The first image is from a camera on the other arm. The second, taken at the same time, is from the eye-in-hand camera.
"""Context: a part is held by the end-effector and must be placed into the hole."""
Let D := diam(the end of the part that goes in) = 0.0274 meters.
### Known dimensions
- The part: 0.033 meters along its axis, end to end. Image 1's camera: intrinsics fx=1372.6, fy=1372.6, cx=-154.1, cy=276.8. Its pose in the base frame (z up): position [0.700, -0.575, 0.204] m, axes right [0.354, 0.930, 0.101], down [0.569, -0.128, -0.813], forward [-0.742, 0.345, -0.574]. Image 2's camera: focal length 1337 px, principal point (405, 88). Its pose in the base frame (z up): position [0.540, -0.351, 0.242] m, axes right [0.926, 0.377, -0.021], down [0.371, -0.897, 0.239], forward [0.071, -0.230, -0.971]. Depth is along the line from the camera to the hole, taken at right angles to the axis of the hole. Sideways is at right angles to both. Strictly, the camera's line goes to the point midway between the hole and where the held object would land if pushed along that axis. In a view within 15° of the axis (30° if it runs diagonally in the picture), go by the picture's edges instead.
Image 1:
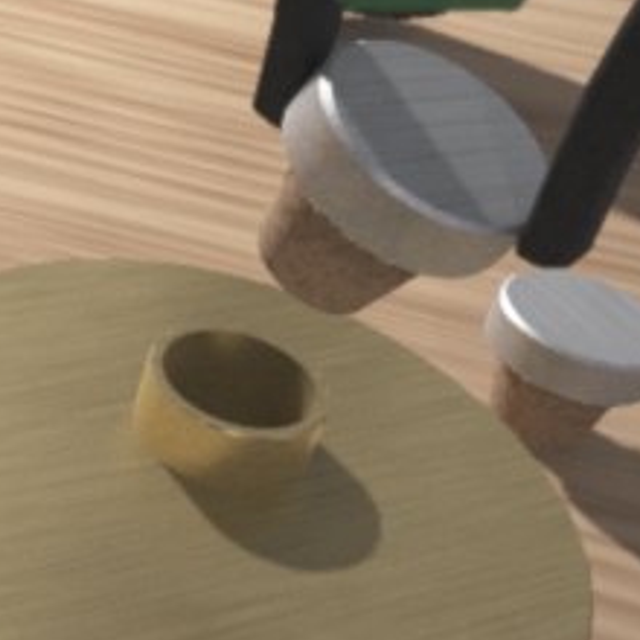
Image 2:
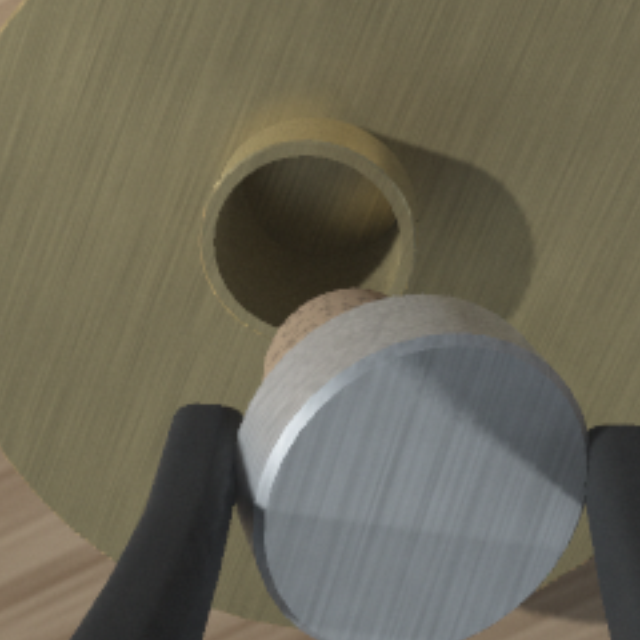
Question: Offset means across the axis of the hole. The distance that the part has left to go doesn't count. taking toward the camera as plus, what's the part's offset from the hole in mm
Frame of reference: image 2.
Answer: -2.6 mm
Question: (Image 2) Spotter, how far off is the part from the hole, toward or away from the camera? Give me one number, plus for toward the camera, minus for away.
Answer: -2.6 mm
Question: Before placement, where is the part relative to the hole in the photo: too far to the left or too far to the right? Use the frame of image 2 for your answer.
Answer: It's too far to the right.
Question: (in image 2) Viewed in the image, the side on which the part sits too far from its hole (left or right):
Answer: Right
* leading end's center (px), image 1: (315, 261)
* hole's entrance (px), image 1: (239, 377)
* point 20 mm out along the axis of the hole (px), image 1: (269, 289)
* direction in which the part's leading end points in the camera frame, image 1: [-0.30, 0.59, 0.75]
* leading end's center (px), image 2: (344, 366)
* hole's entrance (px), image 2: (307, 246)
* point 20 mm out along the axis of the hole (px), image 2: (293, 298)
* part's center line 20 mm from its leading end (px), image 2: (394, 444)
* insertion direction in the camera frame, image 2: [0.02, -0.24, 0.97]
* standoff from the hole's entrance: 32.1 mm
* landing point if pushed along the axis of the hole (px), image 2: (358, 272)
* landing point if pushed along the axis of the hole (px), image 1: (262, 408)
